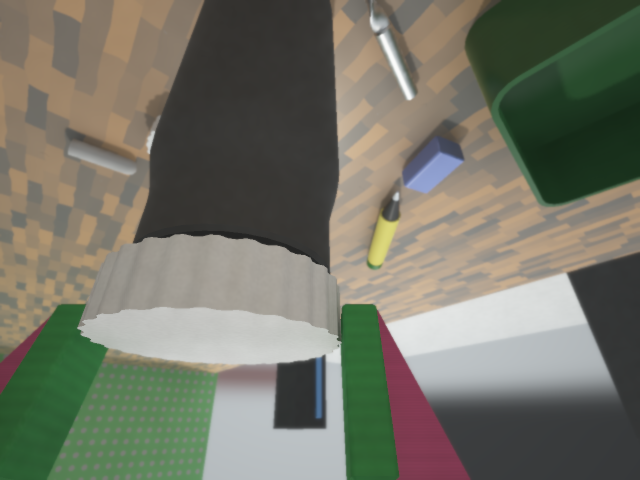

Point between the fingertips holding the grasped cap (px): (223, 317)
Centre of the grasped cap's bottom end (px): (229, 290)
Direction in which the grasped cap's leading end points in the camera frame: [0.00, -0.87, 0.50]

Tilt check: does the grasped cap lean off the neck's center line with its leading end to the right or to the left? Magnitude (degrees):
0°
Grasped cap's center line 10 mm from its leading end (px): (223, 334)
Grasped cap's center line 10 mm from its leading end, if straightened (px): (222, 334)
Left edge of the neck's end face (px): (134, 268)
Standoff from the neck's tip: 3 mm

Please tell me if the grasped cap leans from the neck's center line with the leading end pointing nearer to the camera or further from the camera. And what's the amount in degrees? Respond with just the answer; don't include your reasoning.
0°
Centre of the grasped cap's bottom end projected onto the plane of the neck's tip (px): (231, 278)
